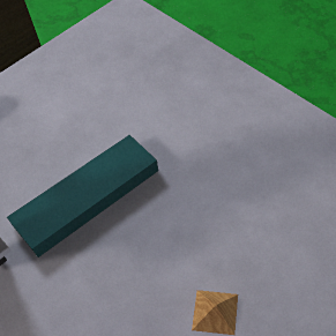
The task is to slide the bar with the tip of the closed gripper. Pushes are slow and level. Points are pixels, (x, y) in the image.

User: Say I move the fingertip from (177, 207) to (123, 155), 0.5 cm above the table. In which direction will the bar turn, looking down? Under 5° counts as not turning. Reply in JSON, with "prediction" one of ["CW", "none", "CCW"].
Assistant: {"prediction": "CCW"}
